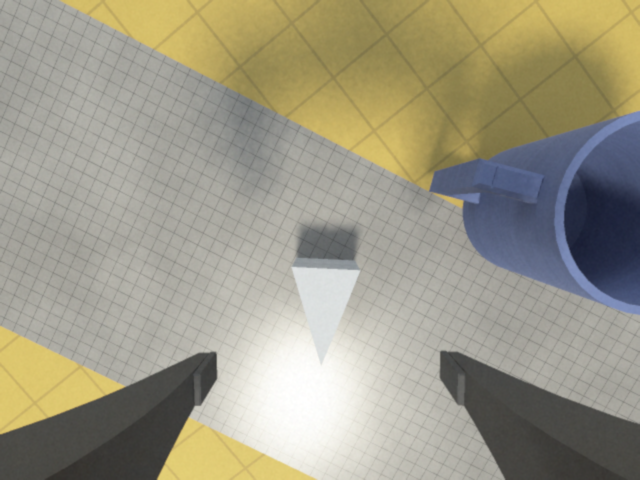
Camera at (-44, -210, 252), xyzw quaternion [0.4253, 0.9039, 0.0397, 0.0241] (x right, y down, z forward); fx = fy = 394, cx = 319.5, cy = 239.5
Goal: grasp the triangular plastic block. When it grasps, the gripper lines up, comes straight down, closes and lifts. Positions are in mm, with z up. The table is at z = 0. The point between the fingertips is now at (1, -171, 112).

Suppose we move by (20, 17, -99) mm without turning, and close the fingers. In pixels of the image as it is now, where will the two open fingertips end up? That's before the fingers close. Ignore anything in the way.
(260, 341) and (391, 340)

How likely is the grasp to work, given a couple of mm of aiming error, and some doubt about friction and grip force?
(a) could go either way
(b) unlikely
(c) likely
c
